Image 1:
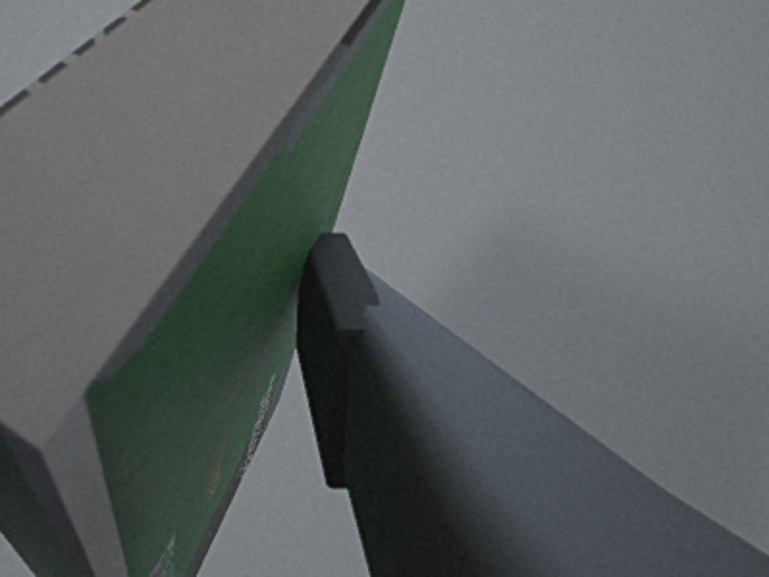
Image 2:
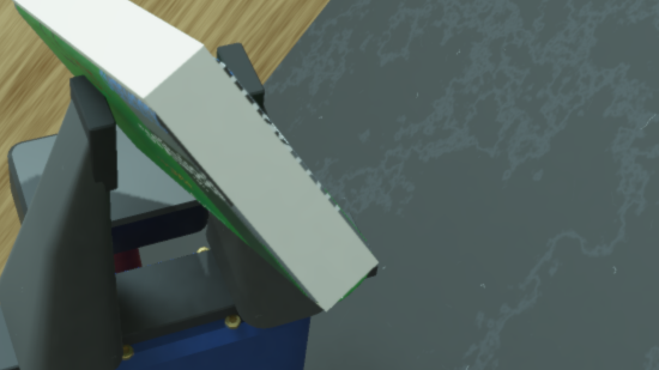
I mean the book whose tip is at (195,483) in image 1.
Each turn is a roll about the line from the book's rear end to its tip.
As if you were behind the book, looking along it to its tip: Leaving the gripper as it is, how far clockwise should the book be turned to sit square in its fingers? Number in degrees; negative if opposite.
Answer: -29
